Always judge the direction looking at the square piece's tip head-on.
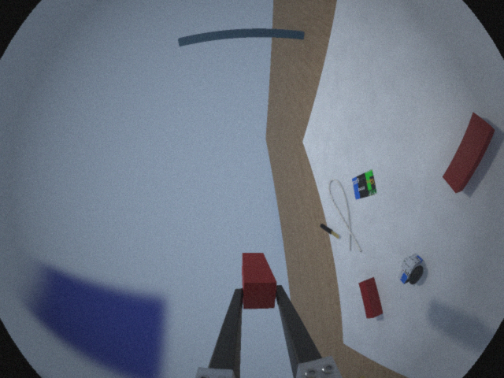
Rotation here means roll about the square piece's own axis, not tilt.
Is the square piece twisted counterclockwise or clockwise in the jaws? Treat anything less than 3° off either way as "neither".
counterclockwise
